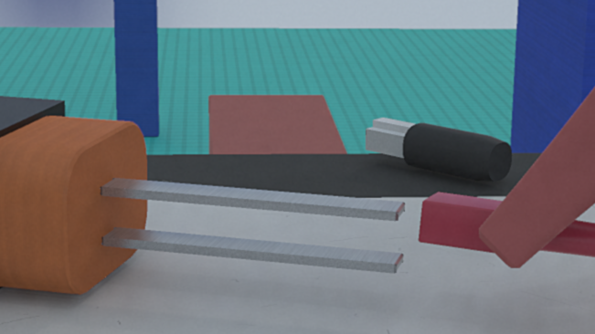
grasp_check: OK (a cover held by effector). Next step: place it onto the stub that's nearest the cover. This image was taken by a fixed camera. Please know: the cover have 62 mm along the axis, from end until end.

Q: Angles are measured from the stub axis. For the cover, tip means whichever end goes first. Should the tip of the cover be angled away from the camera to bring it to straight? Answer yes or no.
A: no
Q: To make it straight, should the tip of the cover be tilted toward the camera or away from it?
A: The tip should be tilted 2° toward the camera.
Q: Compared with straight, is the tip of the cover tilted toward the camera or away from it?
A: The tip is tilted 2° away from the camera.
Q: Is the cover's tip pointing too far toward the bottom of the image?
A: No
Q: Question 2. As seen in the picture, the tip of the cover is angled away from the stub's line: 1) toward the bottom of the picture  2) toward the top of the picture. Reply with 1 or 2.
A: 2
